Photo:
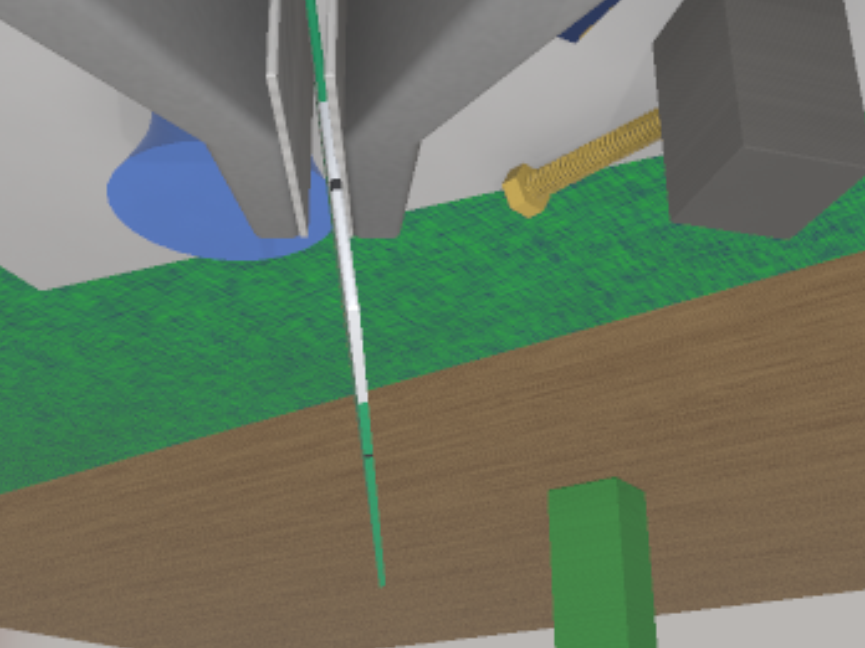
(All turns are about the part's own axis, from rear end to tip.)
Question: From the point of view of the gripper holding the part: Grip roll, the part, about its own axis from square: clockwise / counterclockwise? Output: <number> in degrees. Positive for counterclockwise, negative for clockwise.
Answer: 8.3
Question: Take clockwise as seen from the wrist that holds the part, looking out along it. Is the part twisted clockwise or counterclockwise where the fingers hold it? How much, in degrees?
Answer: 8.3° counterclockwise
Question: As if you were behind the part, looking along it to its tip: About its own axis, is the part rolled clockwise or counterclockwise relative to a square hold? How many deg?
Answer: 8.3° counterclockwise
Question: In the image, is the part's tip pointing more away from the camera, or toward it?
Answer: away
